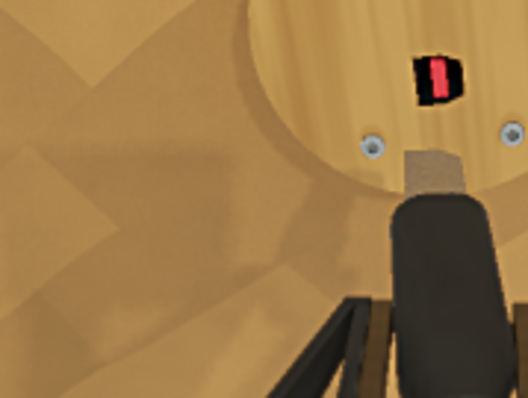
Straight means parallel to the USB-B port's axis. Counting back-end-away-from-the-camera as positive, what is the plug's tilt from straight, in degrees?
4.9 degrees
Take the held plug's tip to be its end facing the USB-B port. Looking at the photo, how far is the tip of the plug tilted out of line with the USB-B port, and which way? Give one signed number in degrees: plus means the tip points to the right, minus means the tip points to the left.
-5.8°
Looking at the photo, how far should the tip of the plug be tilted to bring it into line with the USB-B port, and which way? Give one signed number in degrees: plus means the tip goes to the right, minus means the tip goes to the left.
5.8°
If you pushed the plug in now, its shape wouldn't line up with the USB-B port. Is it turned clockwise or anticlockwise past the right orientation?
It's turned clockwise past it.
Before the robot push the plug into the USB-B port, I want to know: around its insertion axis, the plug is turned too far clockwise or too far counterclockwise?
Too far clockwise
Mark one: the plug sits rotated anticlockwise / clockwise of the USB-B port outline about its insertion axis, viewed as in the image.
clockwise
